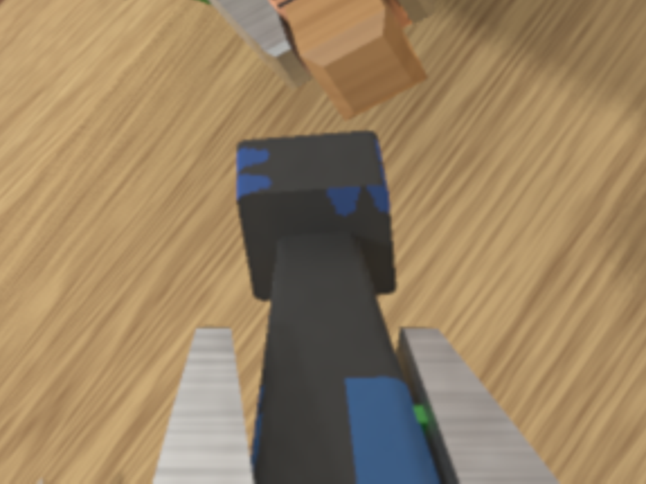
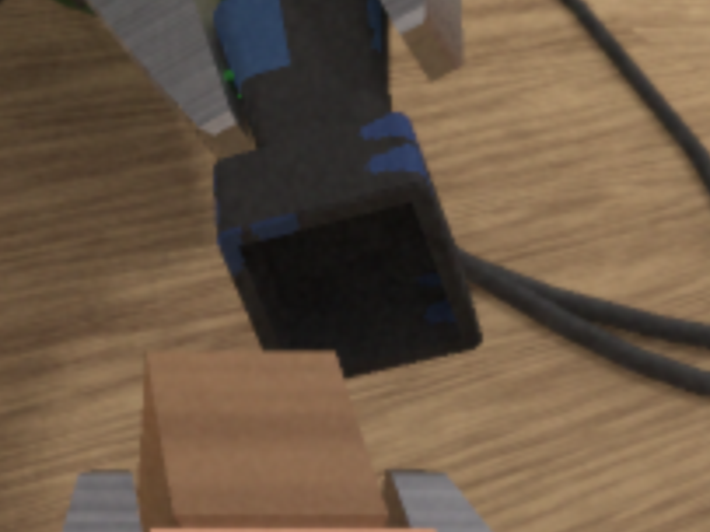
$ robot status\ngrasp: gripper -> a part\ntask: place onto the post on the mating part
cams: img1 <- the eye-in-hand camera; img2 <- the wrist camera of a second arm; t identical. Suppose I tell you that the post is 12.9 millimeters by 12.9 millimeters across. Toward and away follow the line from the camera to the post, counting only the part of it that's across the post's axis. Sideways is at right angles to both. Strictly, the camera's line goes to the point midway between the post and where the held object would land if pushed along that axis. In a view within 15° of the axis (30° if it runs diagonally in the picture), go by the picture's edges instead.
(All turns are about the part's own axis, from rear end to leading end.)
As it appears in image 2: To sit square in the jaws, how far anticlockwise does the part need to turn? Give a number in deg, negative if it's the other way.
11
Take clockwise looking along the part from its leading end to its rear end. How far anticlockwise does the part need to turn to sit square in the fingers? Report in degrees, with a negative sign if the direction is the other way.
11
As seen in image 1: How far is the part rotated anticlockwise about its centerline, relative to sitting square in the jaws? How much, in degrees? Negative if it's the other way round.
11
